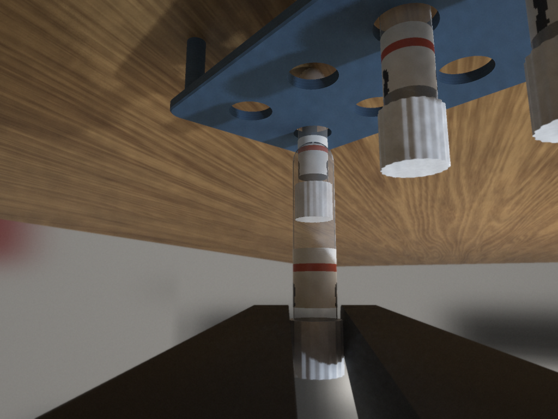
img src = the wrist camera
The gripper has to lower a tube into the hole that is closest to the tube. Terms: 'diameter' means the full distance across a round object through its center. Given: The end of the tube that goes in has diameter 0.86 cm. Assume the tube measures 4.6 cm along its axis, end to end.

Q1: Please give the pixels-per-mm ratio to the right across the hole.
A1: 4.7
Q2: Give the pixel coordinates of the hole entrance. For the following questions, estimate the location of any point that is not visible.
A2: (312, 76)
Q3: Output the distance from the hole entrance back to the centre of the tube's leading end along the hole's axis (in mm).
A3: 15
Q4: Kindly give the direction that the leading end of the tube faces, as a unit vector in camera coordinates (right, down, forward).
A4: [0.00, -0.98, 0.19]
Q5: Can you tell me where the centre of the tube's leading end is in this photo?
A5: (312, 143)
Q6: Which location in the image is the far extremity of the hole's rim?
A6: (312, 89)
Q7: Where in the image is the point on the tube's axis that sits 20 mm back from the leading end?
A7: (314, 238)
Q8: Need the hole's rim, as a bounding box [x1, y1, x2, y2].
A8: [287, 62, 338, 89]
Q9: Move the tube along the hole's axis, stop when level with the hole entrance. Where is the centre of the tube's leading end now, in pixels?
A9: (311, 79)
